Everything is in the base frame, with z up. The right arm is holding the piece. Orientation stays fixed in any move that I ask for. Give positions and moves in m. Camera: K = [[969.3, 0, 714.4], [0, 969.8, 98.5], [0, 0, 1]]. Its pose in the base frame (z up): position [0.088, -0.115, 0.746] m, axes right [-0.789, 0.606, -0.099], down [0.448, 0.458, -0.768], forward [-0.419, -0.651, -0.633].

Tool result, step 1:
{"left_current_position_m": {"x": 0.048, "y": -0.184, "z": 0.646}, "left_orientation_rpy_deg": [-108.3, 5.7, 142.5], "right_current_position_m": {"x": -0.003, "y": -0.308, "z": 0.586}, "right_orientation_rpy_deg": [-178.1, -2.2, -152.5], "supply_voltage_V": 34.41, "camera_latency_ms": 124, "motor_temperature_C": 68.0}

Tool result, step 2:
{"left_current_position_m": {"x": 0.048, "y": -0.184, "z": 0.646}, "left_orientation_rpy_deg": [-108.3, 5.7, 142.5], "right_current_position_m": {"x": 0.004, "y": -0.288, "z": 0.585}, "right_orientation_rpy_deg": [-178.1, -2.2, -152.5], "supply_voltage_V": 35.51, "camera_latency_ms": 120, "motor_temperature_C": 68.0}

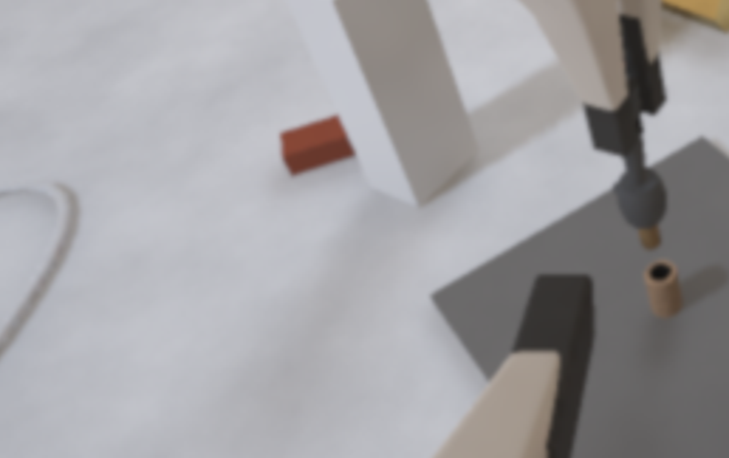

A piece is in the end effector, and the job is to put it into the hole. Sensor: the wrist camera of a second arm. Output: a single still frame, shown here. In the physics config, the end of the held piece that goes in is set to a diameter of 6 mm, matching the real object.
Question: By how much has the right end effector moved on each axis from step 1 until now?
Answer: {"x": 0.007, "y": 0.020, "z": -0.001}
